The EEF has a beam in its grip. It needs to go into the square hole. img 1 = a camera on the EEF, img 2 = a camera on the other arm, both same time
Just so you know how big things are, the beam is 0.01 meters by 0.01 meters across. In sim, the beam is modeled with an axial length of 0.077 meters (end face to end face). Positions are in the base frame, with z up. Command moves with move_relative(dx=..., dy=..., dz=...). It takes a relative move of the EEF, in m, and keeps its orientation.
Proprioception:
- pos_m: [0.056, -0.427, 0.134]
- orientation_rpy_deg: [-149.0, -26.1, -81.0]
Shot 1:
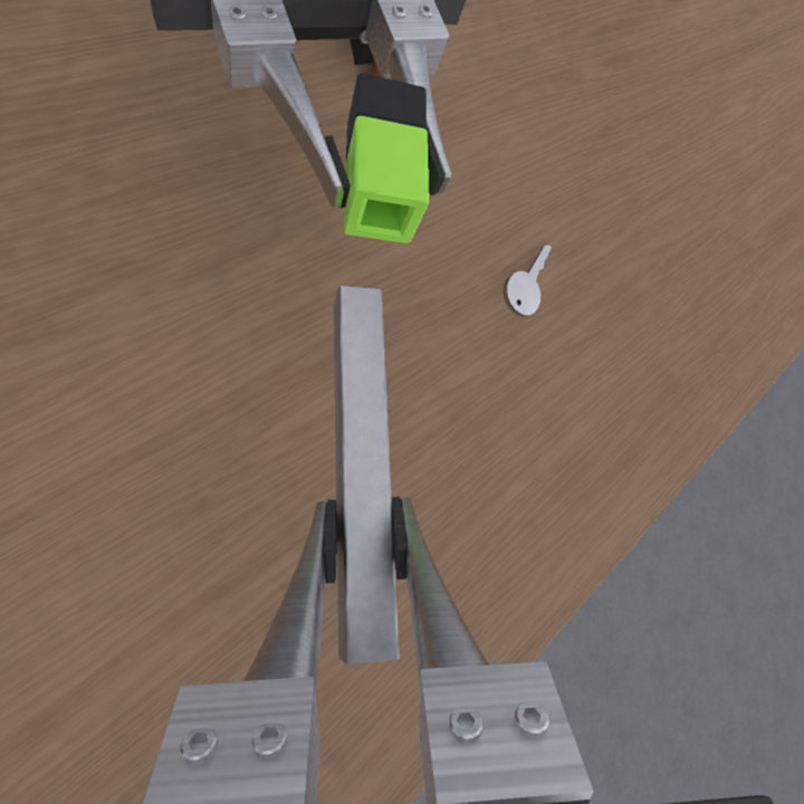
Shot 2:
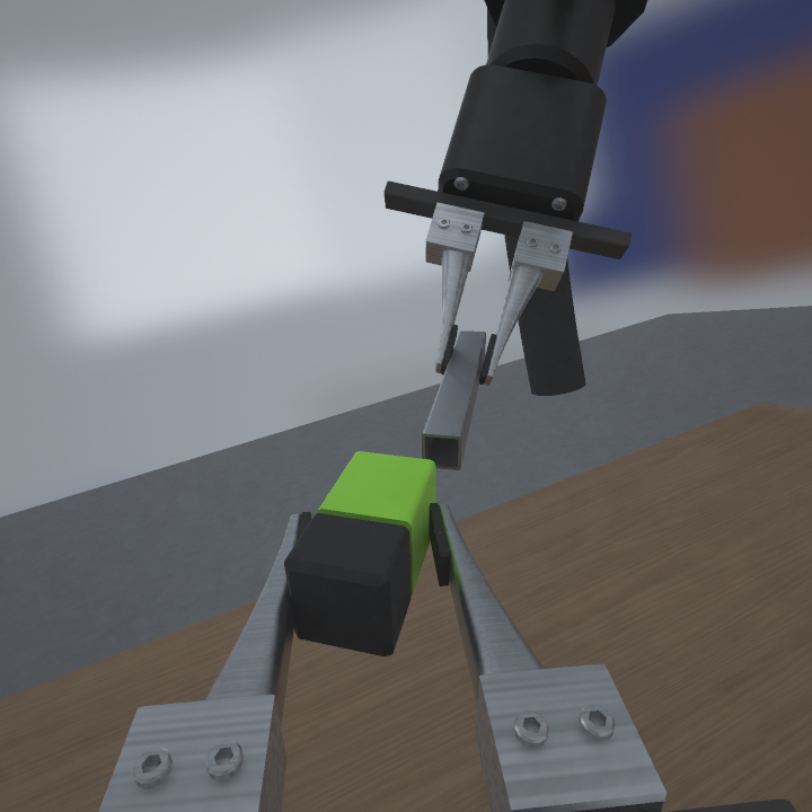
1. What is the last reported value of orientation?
[-149.0, -26.1, -81.0]
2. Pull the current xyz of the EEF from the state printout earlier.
[0.056, -0.427, 0.134]
